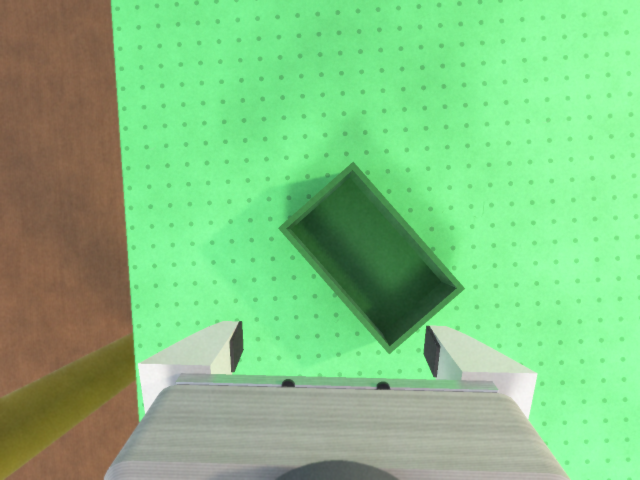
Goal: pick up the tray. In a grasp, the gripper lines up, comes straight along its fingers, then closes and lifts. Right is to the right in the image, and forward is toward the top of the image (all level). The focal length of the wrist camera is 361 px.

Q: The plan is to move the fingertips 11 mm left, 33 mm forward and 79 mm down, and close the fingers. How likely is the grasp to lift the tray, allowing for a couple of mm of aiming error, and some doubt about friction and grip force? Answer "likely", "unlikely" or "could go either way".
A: likely

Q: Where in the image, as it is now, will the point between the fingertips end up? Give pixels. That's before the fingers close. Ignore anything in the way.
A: (316, 259)
